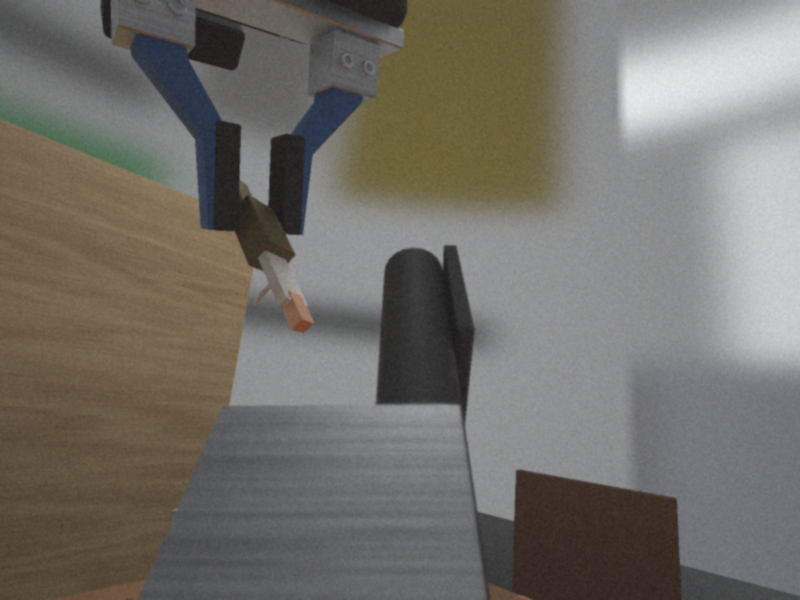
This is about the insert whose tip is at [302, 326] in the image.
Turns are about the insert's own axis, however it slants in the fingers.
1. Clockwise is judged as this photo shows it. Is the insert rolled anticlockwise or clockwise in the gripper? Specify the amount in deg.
25° clockwise
